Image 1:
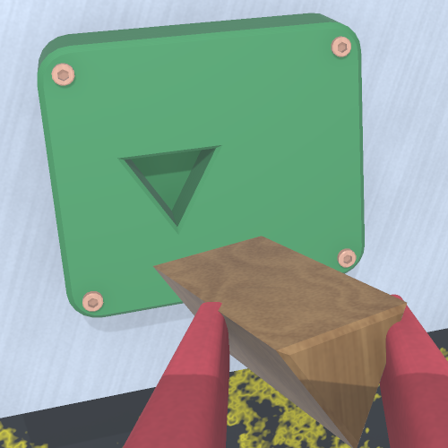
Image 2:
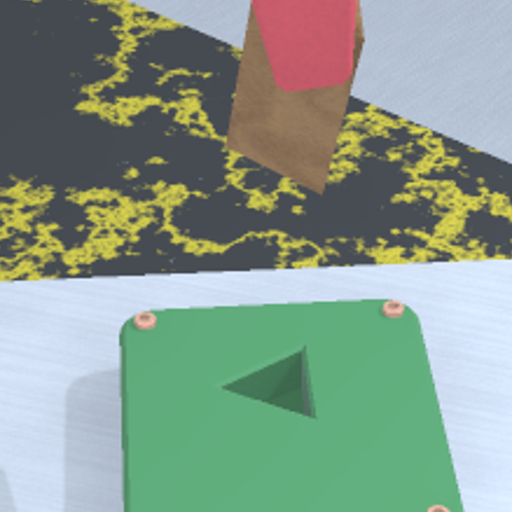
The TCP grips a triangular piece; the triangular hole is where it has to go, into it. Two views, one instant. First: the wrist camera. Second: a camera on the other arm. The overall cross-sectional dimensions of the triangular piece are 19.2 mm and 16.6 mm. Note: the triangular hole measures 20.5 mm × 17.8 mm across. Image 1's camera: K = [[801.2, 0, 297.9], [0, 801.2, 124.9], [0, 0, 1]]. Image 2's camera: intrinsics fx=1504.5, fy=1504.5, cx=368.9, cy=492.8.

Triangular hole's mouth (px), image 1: [173, 179]
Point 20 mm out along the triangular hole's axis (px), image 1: [186, 213]
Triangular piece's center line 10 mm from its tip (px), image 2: [295, 115]
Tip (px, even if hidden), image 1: [211, 281]
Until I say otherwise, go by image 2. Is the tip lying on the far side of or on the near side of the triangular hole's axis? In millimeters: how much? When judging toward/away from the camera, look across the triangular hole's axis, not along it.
1.1 mm to the far side
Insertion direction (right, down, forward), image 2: [-0.04, 0.69, 0.72]
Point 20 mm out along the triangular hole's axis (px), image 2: [277, 305]
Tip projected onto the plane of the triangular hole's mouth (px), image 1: [168, 173]
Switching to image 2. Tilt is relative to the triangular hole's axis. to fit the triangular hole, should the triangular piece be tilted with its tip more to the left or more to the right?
right
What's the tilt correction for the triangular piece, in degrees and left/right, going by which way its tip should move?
8.5° right
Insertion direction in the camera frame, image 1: [-0.28, -0.27, 0.92]
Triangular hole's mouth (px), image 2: [277, 381]
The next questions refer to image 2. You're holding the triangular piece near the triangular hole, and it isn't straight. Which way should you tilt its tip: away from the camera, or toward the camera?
toward
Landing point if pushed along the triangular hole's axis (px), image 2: [285, 378]
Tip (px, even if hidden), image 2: [286, 153]
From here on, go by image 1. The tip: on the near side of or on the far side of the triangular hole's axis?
Near side
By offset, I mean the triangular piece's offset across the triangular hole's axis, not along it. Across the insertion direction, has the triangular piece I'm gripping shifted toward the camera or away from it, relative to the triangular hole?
It has shifted toward the camera.
